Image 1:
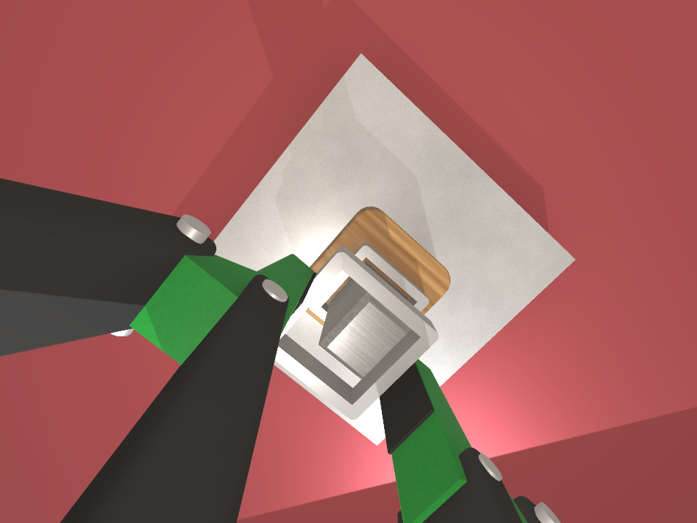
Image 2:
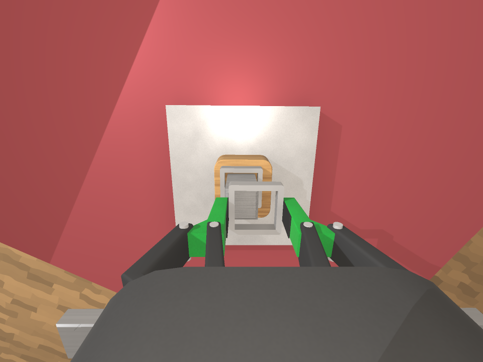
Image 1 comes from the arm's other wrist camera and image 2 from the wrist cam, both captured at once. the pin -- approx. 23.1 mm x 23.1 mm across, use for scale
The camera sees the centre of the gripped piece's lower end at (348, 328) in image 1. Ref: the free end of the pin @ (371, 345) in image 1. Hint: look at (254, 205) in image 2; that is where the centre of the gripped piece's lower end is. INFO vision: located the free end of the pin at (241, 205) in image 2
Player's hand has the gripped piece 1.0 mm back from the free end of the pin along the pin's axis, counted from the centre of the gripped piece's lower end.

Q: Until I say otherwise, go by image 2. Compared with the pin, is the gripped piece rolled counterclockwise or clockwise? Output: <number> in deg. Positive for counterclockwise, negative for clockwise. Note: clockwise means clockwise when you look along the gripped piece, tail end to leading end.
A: 0
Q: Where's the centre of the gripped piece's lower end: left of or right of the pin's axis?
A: Right
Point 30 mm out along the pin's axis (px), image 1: (376, 411)
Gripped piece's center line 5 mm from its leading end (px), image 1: (347, 335)
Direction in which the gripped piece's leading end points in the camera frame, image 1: [0.03, -0.21, 0.98]
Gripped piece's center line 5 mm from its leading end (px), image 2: (255, 208)
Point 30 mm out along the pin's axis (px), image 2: (242, 226)
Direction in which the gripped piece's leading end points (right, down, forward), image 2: [-0.01, -0.29, 0.96]
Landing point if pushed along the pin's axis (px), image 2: (254, 205)
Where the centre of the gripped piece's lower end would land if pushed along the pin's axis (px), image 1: (348, 326)
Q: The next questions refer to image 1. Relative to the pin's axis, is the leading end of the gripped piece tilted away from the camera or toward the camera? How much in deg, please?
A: 0°
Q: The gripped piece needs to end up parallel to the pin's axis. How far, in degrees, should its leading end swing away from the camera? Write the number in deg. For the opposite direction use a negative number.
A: 0
